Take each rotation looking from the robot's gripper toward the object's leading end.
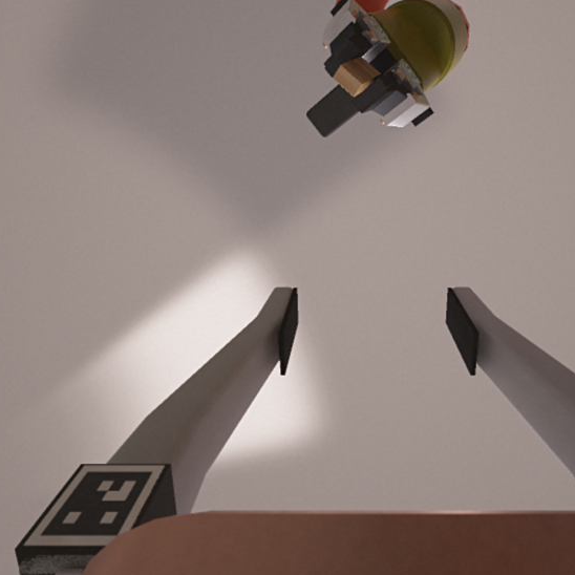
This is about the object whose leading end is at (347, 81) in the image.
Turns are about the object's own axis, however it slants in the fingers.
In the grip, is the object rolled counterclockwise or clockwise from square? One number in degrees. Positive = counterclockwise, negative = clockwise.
-12

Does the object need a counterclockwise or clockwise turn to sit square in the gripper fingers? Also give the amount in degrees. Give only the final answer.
counterclockwise, 12°
